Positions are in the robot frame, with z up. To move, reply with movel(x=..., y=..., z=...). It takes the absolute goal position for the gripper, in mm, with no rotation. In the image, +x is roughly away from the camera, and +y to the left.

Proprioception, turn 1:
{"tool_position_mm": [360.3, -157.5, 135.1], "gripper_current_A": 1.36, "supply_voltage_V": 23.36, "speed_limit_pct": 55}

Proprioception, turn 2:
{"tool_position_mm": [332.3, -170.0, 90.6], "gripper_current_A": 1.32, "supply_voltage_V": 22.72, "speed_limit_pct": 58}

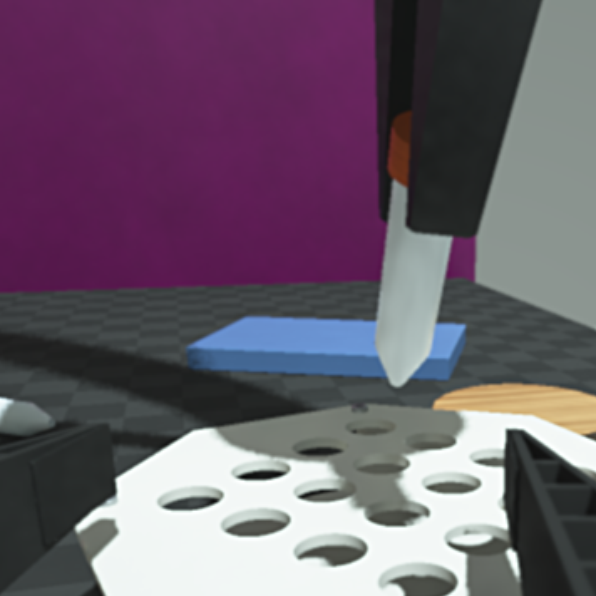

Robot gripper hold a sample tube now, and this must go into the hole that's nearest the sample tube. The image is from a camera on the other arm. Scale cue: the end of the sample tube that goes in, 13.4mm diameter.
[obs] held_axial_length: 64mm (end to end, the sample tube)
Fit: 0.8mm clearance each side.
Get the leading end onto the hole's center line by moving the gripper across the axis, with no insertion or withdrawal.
movel(x=330.5, y=-166.2, z=90.6)

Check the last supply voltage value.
22.72 V

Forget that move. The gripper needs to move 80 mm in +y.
movel(x=332.3, y=-90.0, z=90.6)

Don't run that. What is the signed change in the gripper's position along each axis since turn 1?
[-28.0, -12.5, -44.5]
